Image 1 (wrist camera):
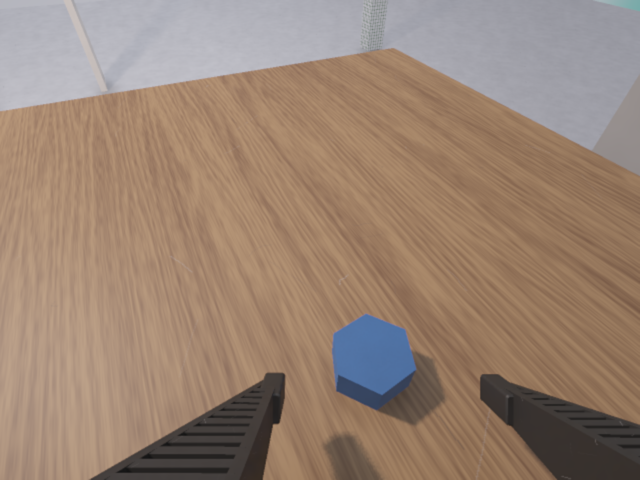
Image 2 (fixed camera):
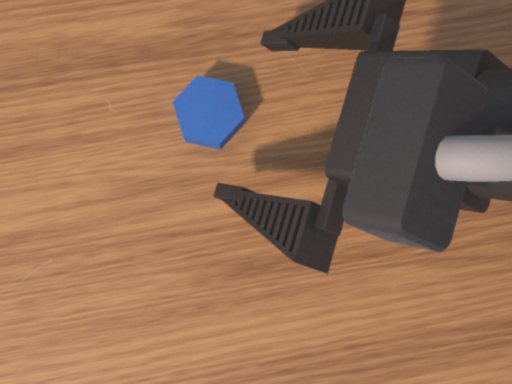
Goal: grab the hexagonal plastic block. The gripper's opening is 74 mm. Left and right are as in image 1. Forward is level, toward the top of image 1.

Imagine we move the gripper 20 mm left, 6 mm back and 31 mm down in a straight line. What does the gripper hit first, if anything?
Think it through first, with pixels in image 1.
Path of the gripper's tip: [382, 386] to [326, 430]
Height above the table: 28 mm to -3 mm
After 30 mm, a finger hits the table at [427, 436].
Answer: The table
